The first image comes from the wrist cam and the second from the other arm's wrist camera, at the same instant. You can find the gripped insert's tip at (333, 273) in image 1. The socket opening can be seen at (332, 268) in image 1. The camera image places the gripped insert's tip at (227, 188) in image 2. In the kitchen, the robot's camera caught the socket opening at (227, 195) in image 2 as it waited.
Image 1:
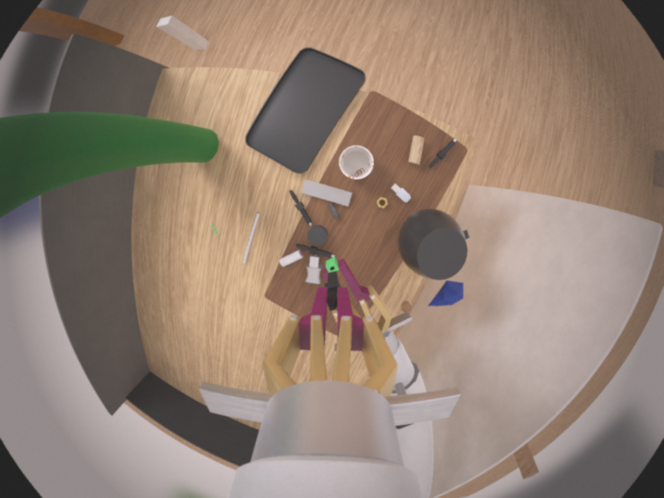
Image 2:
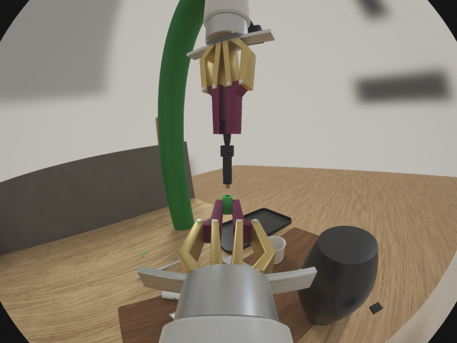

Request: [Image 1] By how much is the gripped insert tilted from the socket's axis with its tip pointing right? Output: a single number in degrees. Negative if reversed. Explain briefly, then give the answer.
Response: Tip at (333, 273)
50 mm back along its center line: (332, 291)
If it were straight, that would be at (332, 291)
The difference has a component of 0.3 px left
At about 1.07 px/mm, that's 0.3 / 1.07 = 0.3 mm
Its back end leans asin(0.3 / 50) = 0° that way
Answer: 0
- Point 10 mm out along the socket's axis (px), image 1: (332, 271)
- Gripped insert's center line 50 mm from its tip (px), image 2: (227, 146)
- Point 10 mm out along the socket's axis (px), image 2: (227, 188)
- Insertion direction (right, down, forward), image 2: [0.00, 0.98, 0.19]
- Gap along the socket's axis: 10.9 mm
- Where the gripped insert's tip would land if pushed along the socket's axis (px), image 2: (227, 196)
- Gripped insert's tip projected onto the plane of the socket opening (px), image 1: (333, 269)
